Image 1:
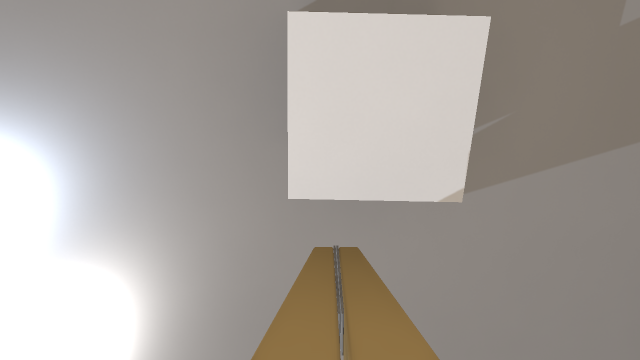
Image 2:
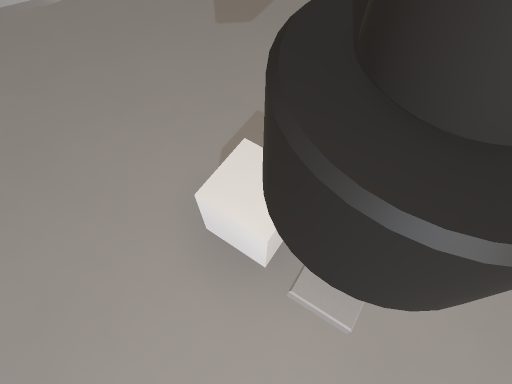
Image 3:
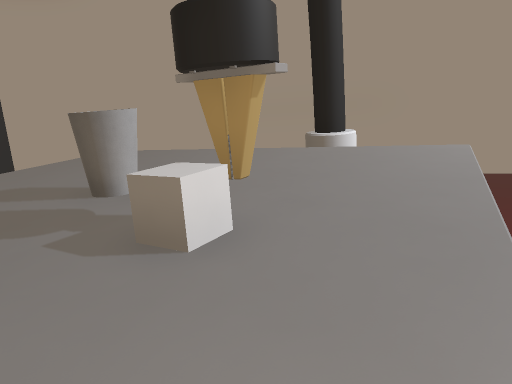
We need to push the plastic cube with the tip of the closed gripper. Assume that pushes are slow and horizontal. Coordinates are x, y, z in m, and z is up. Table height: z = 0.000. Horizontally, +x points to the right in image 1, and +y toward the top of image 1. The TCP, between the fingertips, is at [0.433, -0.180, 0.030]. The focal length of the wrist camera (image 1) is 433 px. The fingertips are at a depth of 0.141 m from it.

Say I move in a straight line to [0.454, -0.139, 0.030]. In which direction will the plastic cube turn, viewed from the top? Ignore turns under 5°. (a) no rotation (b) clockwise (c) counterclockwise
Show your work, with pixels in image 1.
The push goes from [335, 263] to [408, 142].
In image 1, it goes mostly up.
The center of mass is at [371, 97]. Projected to the push's height, it's at [373, 101].
The push's line passes right of the center of mass.
Pushing up, right of the center of mass, turns it counterclockwise.
Answer: c

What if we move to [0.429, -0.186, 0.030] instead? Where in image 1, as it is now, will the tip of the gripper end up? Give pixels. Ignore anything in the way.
[322, 279]
